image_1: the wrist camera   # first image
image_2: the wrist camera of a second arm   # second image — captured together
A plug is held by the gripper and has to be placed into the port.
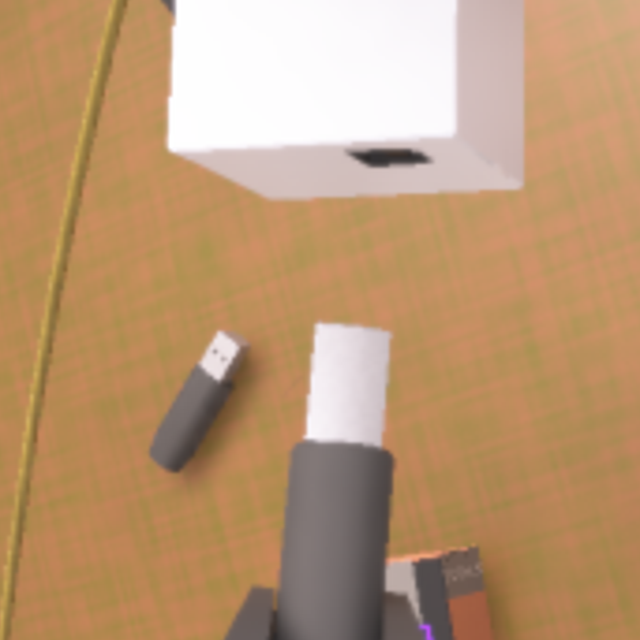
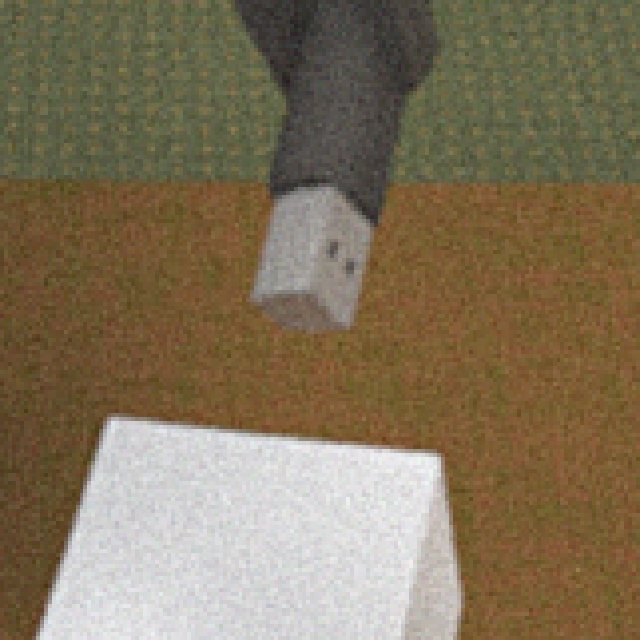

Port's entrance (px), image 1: (391, 157)
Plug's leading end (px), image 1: (353, 334)
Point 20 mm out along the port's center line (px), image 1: (388, 353)
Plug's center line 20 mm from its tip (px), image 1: (336, 532)
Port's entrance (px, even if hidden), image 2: (222, 474)
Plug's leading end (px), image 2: (297, 313)
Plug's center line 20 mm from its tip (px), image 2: (338, 140)
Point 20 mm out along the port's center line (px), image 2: (270, 303)
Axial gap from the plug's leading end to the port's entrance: 18.2 mm
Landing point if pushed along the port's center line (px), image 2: (254, 472)
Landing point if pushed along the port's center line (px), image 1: (356, 156)
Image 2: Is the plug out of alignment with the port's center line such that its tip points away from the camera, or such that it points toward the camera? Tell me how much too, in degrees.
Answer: 9 deg away
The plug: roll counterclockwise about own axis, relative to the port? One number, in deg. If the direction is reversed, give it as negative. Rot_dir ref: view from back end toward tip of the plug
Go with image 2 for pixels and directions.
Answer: -20
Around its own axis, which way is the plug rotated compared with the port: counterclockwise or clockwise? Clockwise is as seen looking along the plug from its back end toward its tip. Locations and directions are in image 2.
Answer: Clockwise
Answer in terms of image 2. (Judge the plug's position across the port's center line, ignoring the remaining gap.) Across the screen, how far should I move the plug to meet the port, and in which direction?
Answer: 2.8 mm to the left
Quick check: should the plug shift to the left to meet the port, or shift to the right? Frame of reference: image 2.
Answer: It should shift to the left.
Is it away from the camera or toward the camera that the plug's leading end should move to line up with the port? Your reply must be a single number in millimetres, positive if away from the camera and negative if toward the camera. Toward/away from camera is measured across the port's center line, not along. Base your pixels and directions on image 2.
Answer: 2.1
